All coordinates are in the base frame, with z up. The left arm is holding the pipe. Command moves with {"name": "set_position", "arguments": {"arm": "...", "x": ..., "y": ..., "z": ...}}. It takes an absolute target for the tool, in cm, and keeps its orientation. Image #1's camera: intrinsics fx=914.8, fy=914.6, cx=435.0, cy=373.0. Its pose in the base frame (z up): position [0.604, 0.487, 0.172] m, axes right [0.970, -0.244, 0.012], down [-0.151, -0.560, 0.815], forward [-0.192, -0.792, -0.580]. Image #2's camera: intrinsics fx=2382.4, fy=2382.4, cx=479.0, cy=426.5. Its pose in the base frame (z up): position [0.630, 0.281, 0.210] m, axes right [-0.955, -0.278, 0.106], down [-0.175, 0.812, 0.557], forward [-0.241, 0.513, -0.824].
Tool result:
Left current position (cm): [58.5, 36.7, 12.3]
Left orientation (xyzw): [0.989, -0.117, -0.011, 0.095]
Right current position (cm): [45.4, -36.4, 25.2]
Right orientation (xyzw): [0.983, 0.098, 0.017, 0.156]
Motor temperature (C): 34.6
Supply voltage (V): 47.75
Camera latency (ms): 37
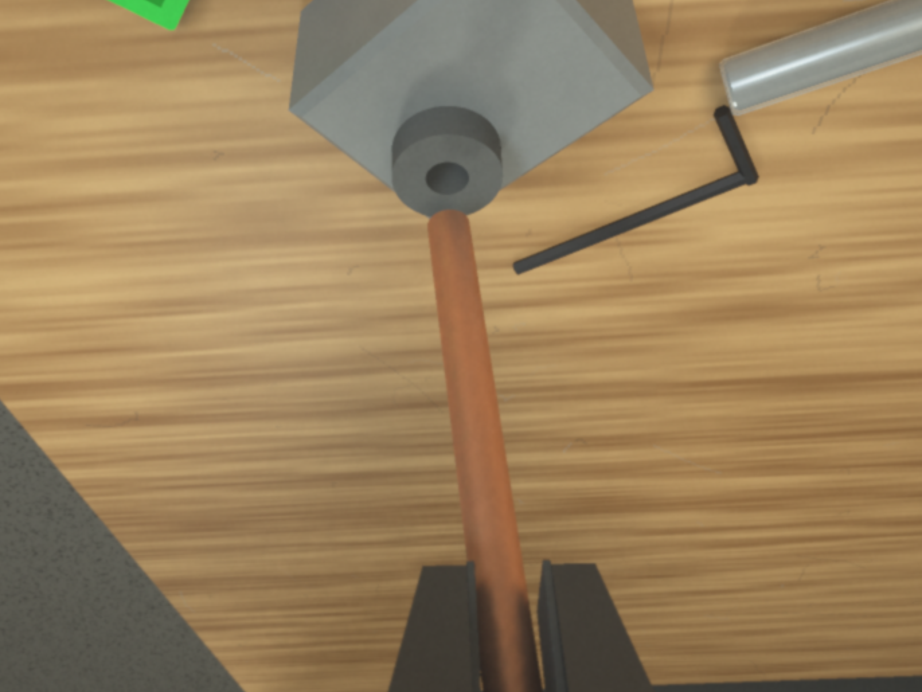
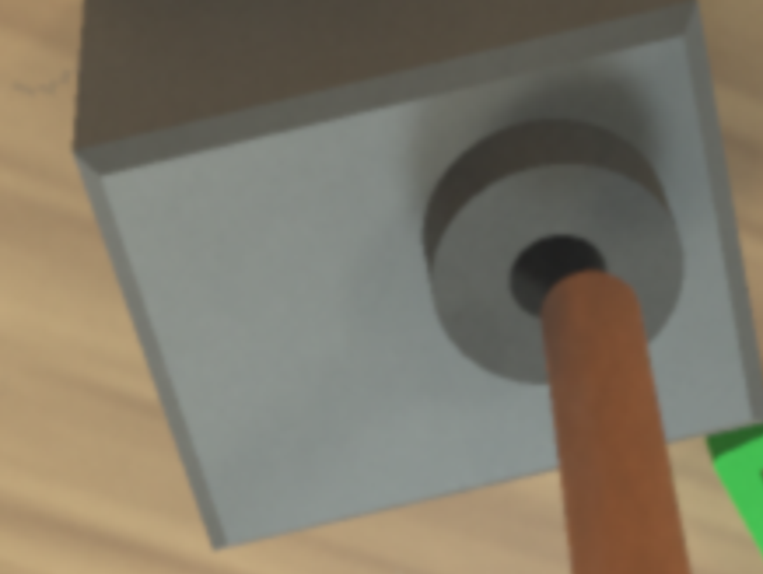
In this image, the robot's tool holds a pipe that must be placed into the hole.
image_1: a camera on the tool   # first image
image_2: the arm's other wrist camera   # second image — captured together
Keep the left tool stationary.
{"name": "set_position", "arguments": {"arm": "left", "x": 58.5, "y": 36.7, "z": 12.3}}
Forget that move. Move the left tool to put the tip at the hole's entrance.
{"name": "set_position", "arguments": {"arm": "left", "x": 58.6, "y": 36.9, "z": 11.3}}
